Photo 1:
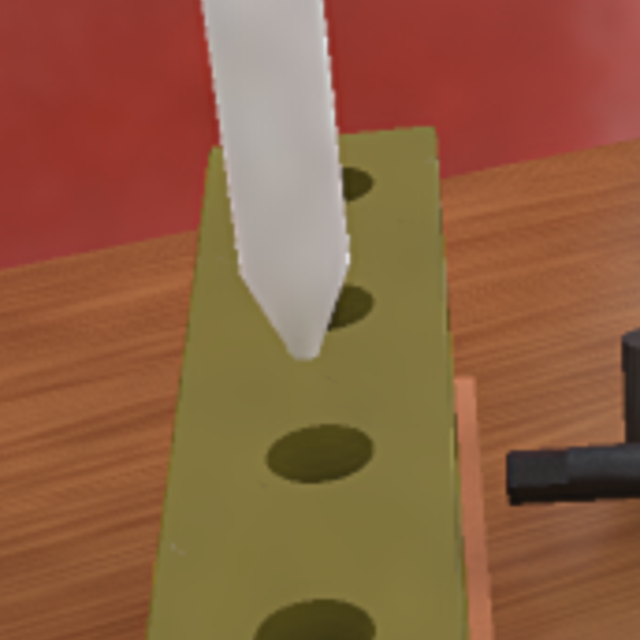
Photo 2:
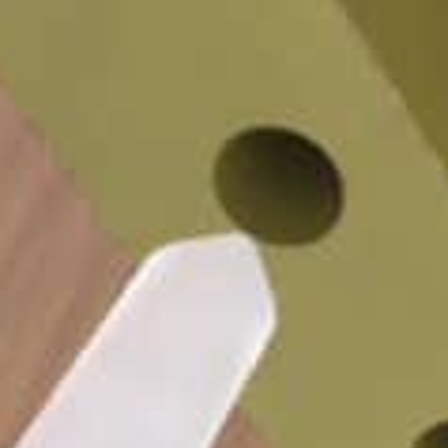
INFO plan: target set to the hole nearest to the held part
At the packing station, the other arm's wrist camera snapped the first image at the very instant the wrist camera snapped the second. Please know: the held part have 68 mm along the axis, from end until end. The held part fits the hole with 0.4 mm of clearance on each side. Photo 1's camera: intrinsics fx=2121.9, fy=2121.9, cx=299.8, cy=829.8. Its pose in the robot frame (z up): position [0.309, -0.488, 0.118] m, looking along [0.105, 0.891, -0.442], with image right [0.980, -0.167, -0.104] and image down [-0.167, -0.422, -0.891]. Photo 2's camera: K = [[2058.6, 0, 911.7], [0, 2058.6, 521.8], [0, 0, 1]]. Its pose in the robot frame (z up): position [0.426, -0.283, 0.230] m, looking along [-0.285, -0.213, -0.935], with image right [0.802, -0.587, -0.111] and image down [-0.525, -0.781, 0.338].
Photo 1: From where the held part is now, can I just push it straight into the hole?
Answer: Yes. It's lined up and straight, so guide it straight in.

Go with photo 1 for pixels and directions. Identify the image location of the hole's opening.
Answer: [320, 453]

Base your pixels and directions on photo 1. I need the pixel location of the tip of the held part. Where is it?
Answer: [305, 353]

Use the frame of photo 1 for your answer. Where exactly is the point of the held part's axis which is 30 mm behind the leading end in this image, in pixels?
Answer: [271, 72]

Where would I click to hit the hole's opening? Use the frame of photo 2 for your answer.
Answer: [278, 187]

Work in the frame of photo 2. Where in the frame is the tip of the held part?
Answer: [239, 248]

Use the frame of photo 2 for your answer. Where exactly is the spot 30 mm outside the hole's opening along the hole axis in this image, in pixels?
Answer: [179, 347]

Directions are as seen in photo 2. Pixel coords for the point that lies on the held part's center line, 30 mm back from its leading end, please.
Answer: [128, 428]

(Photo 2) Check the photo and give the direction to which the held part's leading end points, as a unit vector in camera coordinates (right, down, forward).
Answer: [0.00, -0.55, 0.83]

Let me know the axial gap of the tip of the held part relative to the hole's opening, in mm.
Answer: 12.2 mm

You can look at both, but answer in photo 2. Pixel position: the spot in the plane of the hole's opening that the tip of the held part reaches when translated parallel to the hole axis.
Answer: [276, 188]

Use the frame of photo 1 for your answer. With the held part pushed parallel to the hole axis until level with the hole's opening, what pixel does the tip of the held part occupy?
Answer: [318, 453]

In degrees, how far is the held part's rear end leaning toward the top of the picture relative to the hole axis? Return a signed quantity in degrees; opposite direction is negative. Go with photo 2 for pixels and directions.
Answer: 0
